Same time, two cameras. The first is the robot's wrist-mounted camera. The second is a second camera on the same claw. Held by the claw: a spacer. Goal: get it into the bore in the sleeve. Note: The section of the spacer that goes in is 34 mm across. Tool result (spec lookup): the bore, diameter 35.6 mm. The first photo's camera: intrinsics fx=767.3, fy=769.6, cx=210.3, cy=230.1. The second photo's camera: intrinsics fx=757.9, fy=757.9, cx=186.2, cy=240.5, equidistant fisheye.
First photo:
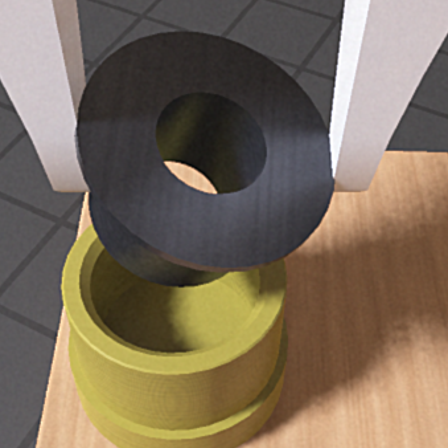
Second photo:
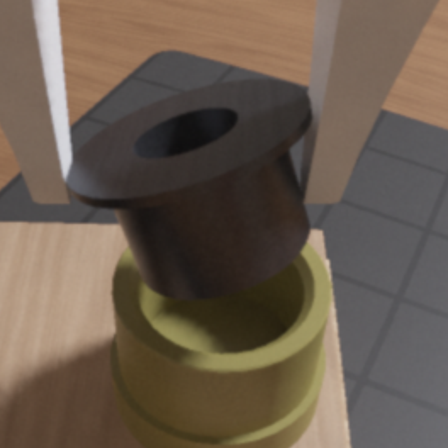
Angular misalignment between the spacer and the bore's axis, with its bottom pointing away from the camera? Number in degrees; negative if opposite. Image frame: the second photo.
-13
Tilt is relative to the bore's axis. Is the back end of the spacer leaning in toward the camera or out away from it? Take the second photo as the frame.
away
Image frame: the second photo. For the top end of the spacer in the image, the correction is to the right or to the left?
right
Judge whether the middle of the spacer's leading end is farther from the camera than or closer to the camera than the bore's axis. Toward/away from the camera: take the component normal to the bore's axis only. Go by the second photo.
closer
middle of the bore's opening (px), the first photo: [174, 273]
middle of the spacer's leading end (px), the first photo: [173, 206]
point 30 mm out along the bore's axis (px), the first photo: [168, 172]
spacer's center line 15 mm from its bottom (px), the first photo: [195, 169]
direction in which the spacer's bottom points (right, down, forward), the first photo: [-0.30, 0.41, 0.86]
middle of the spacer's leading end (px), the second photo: [224, 245]
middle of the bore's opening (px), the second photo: [222, 281]
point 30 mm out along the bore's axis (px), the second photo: [227, 169]
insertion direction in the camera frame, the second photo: [0.00, 0.72, 0.69]
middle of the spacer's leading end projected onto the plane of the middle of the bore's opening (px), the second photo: [221, 299]
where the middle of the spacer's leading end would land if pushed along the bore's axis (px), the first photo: [176, 254]
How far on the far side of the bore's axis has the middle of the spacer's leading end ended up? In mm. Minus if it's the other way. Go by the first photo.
5
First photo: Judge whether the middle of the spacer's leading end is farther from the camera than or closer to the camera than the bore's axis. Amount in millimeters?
5 mm farther
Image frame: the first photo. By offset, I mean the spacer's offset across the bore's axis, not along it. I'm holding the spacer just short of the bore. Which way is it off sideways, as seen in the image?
Right.
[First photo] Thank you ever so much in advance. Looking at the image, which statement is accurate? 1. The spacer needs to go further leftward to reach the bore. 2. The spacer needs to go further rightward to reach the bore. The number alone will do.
1
